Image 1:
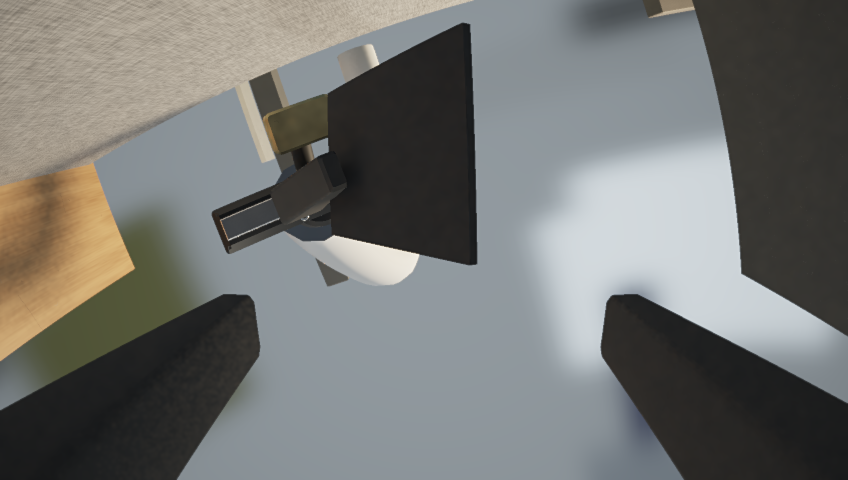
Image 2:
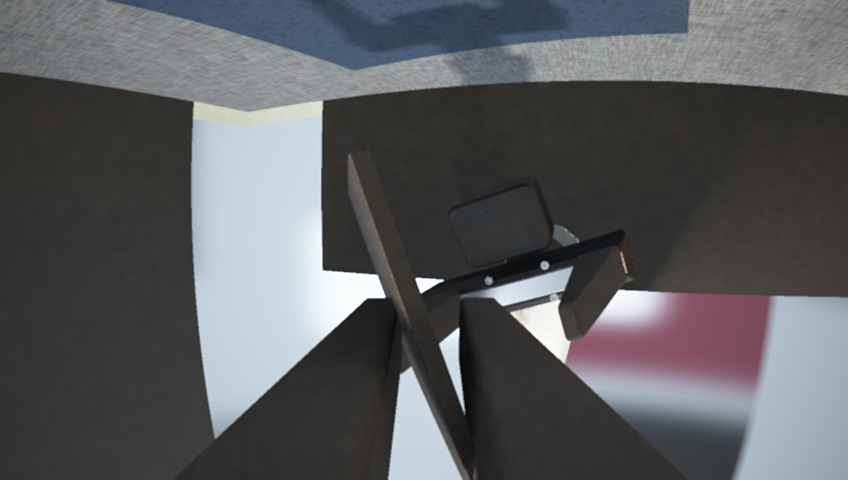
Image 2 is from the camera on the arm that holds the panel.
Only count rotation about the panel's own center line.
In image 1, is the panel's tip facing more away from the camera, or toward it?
toward
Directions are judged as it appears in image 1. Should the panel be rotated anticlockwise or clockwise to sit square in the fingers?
anticlockwise
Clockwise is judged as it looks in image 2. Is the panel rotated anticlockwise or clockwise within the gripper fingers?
anticlockwise
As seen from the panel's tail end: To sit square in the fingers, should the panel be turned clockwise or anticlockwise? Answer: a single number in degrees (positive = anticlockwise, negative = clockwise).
-19
